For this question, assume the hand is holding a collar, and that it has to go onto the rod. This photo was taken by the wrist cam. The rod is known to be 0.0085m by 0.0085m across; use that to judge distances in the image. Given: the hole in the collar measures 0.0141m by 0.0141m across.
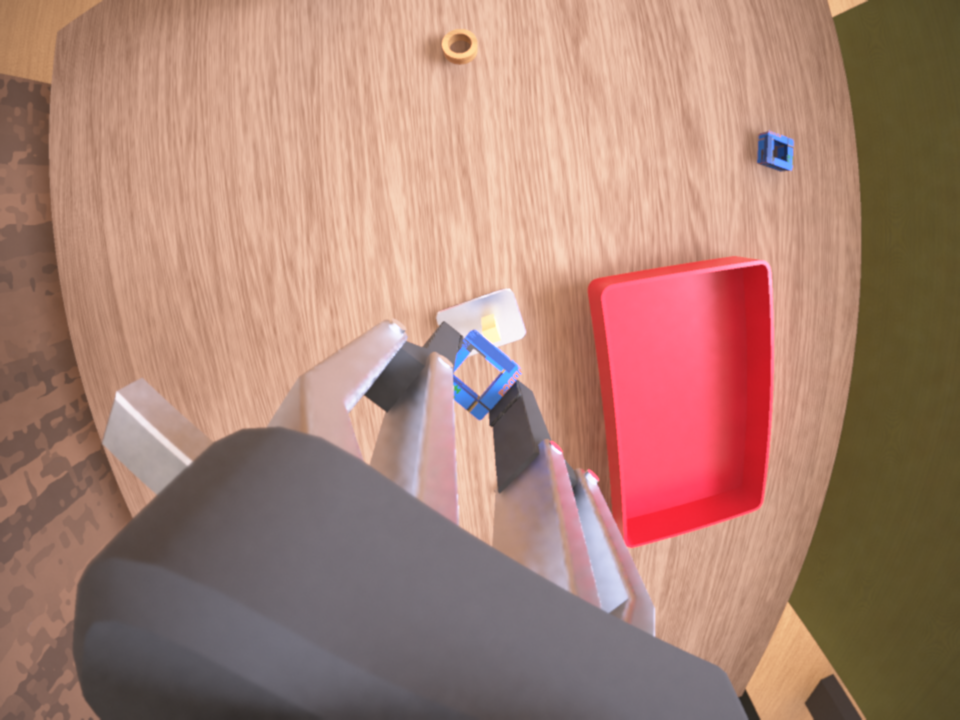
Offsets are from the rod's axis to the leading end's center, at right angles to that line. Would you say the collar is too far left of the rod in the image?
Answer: Yes

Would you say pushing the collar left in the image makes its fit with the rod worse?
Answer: Yes

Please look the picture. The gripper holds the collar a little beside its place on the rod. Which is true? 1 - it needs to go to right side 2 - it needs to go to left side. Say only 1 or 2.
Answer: 1

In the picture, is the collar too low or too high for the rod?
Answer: It's too high in the picture.

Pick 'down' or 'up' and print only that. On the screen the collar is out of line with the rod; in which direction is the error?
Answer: up

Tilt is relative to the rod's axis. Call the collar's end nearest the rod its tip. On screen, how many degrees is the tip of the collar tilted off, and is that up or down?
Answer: 11°, down

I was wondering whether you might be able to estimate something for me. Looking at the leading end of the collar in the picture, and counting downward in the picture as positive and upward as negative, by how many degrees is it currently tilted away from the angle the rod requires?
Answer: +11°

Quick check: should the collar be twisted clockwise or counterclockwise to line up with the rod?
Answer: clockwise
